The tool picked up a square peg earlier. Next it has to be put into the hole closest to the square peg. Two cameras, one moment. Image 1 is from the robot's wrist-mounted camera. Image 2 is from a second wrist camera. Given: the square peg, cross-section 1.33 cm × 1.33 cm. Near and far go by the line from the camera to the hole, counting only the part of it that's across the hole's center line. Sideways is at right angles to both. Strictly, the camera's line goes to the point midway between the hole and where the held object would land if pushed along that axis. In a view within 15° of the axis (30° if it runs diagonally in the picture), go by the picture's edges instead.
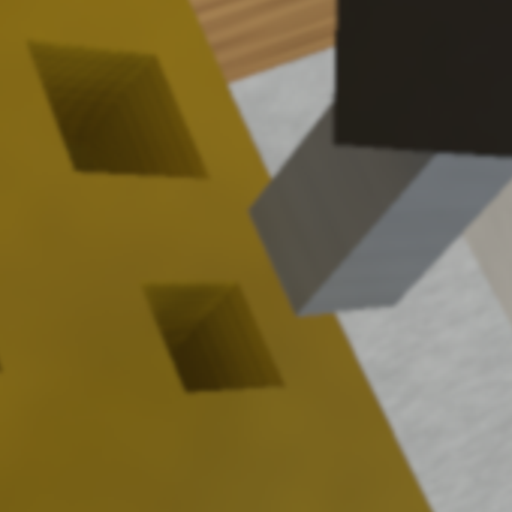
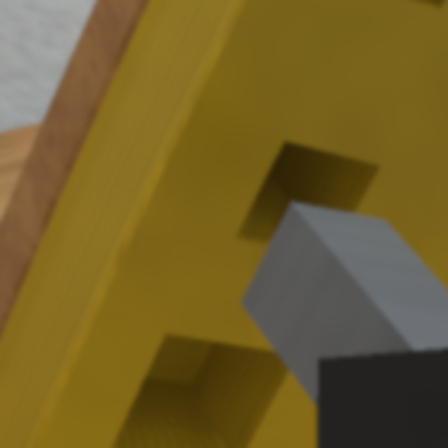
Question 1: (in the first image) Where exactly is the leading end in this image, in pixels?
[321, 259]
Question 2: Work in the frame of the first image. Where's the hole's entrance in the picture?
[212, 335]
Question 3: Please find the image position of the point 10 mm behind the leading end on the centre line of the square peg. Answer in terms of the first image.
[368, 203]
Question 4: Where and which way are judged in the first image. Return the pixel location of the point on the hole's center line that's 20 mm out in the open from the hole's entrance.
[313, 228]
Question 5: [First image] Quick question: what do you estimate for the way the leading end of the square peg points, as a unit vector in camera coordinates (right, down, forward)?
[-0.55, 0.65, 0.53]
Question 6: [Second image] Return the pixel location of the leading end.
[312, 260]
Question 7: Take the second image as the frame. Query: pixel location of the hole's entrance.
[307, 201]
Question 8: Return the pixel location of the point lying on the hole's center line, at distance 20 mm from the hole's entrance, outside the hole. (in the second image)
[374, 296]
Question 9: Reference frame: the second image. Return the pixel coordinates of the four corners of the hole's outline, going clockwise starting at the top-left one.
[284, 140], [380, 165], [329, 258], [234, 238]
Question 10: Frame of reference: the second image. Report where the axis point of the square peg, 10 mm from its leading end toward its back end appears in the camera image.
[355, 312]
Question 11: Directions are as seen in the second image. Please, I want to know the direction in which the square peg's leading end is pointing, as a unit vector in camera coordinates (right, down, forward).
[-0.52, -0.65, 0.55]
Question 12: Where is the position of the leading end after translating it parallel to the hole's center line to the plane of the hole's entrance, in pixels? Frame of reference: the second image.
[268, 194]
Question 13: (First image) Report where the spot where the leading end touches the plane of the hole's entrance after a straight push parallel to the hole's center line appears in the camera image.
[250, 331]
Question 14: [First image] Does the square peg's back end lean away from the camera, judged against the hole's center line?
No
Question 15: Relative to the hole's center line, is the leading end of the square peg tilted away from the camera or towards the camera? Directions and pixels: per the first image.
Away
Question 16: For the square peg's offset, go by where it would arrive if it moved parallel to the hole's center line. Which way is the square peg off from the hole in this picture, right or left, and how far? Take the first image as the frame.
Right, 2.8 mm
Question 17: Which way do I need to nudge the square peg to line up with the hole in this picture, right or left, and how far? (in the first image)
Left, 2.8 mm
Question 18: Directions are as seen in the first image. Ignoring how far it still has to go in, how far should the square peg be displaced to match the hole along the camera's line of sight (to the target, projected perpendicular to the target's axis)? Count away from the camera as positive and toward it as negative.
-4.8 mm
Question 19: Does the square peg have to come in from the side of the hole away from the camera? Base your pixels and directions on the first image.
Yes
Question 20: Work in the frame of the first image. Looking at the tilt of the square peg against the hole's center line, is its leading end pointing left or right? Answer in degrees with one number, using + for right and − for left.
3
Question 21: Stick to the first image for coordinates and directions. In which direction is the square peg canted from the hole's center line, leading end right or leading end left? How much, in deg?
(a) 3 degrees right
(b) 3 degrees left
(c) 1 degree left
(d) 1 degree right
a
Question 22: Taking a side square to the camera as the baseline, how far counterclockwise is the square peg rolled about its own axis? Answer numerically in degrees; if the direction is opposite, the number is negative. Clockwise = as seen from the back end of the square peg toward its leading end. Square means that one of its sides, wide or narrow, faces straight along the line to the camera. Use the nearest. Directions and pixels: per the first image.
-34
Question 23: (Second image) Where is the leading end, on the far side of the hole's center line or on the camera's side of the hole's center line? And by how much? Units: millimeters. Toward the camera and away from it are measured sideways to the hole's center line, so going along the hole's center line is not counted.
4.4 mm to the camera's side
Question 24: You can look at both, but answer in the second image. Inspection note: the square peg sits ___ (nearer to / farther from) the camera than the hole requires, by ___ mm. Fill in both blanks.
Nearer to, 4.4 mm
